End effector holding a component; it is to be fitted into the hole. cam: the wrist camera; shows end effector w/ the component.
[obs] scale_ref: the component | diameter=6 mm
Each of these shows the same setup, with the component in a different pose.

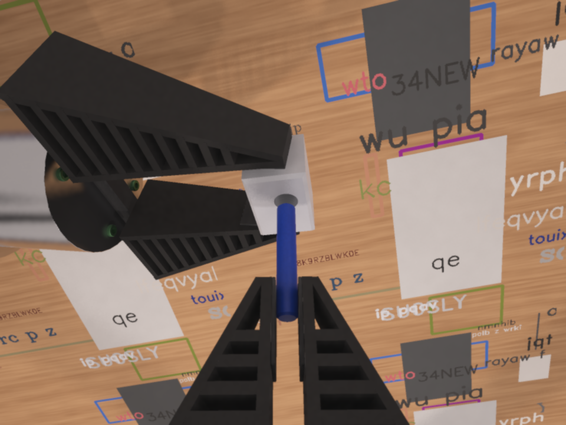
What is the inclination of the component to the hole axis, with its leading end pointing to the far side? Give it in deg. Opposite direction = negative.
0
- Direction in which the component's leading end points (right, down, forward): [0.00, -0.79, 0.62]
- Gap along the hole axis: 2.6 mm

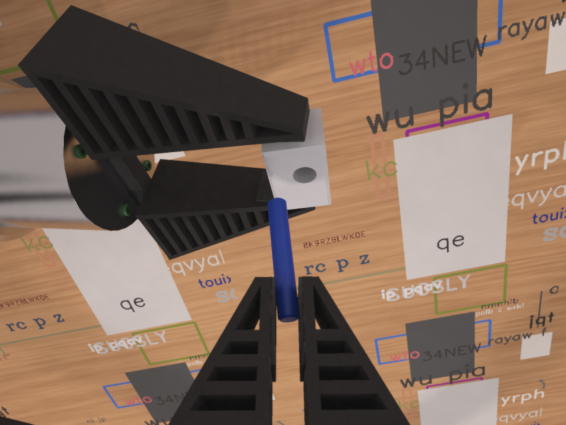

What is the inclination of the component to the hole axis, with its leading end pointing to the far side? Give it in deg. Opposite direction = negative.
-6
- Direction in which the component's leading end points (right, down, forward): [-0.10, -0.85, 0.51]
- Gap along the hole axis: 10.5 mm

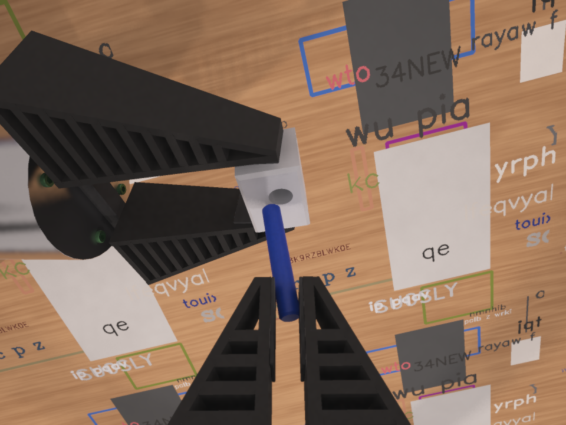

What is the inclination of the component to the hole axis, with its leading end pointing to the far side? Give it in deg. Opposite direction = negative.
0
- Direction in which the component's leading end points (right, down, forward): [-0.16, -0.78, 0.61]
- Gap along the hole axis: 2.6 mm

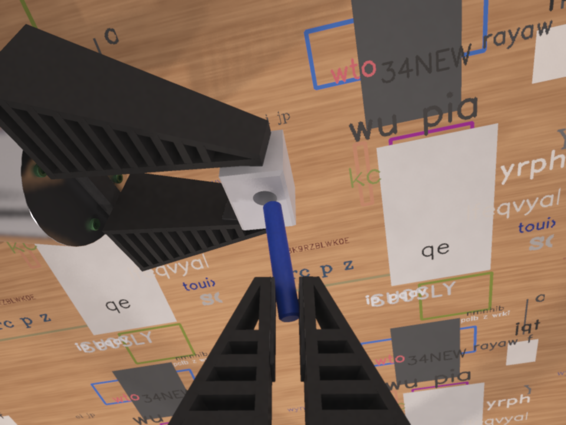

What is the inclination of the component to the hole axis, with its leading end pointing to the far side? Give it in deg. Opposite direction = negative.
0
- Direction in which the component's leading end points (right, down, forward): [-0.14, -0.81, 0.56]
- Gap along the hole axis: 3.4 mm

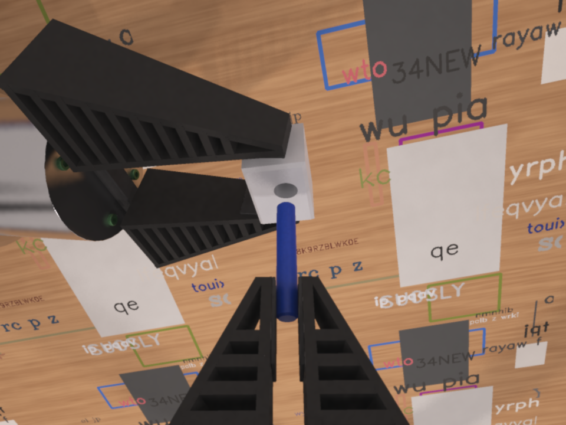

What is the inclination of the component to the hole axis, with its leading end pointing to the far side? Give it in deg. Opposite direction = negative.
0
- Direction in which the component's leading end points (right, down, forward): [-0.01, -0.80, 0.60]
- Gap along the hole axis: 5.9 mm

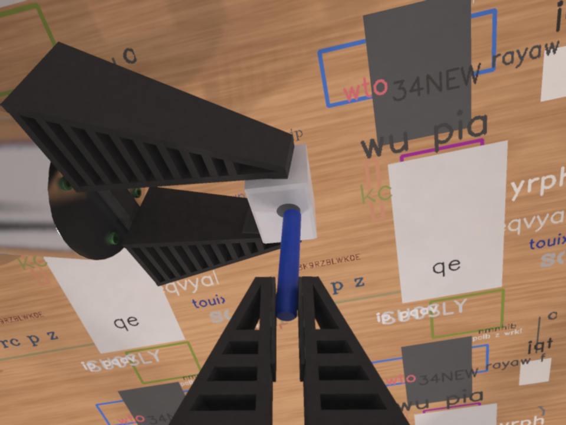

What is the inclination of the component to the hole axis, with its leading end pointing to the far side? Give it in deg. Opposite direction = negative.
6
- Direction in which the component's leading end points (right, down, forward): [0.06, -0.71, 0.70]
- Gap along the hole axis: 0.7 mm

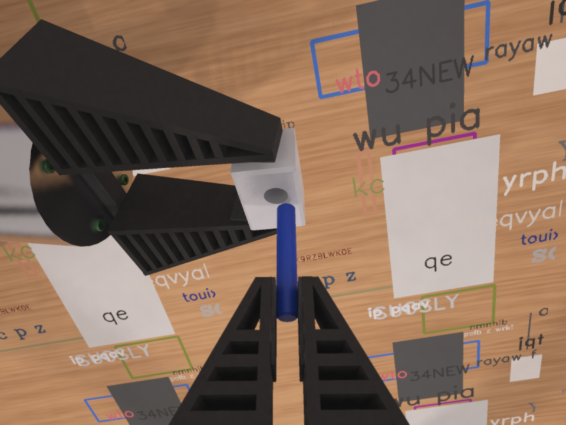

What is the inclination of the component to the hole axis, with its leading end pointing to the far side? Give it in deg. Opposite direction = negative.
0
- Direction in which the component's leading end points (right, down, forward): [0.00, -0.79, 0.62]
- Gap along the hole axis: 3.0 mm

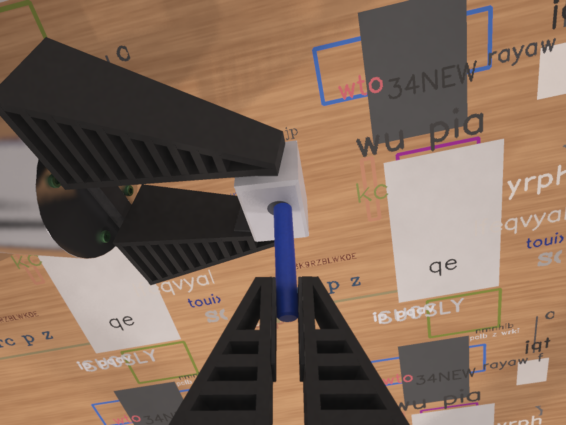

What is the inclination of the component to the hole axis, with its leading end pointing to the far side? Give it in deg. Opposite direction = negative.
-1
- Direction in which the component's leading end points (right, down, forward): [-0.04, -0.79, 0.61]
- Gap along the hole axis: 0.2 mm
